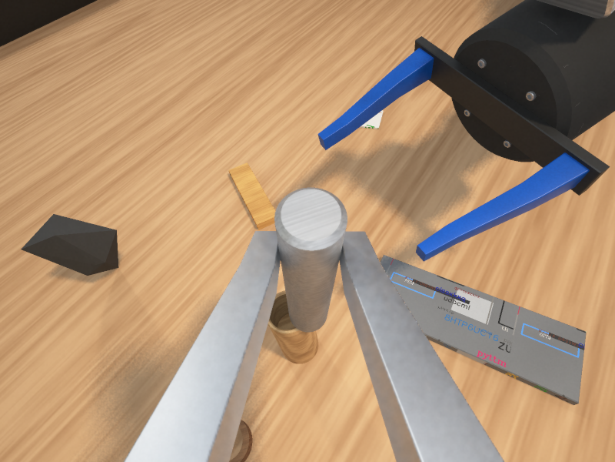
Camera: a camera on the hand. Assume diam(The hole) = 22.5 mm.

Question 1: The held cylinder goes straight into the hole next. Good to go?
No. Tilt the held cylinder's top 4° to the left and 9° away from the viewer, pivoting on its lower end. Move the held cylinder 10.8 mm to the left and 6.5 mm away from the viewer. Then push it straight in.
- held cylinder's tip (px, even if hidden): (308, 313)
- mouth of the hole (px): (287, 310)
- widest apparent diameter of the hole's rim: 39 px
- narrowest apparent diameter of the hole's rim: 35 px
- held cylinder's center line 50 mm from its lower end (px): (309, 283)
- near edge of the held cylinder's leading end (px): (312, 328)
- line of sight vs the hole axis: 25°
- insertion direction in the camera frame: [0.11, 0.59, 0.80]
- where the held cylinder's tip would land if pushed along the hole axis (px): (308, 314)
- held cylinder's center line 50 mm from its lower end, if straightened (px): (297, 269)
